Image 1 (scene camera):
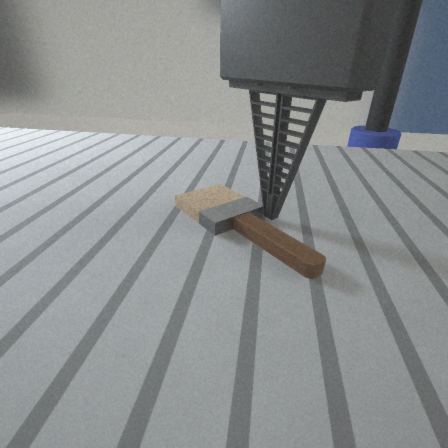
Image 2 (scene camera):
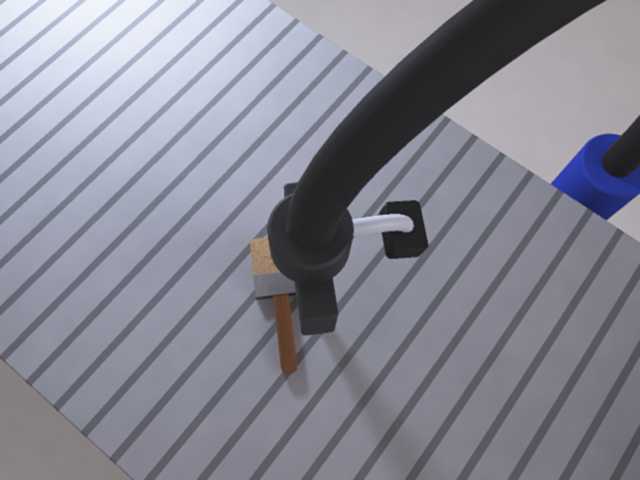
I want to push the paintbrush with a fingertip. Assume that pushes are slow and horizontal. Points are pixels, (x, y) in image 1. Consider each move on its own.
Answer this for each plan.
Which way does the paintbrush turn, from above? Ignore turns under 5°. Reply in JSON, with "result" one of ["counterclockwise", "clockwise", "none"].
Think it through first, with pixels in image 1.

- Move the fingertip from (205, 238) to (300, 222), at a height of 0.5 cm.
Center of mass: (234, 216)
Looking along the push, its line passes 2.6 cm right of the center of mass.
Pushing on the right turns it counterclockwise.
Answer: {"result": "counterclockwise"}

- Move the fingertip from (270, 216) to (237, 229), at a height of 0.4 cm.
Center of mass: (234, 216)
Looking along the push, its line passes 1.7 cm left of the center of mass.
Pushing on the left turns it clockwise.
Answer: {"result": "clockwise"}

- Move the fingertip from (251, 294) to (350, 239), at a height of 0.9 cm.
Center of mass: (234, 216)
Looking along the push, its line passes 8.8 cm right of the center of mass.
Pushing on the right turns it counterclockwise.
Answer: {"result": "counterclockwise"}
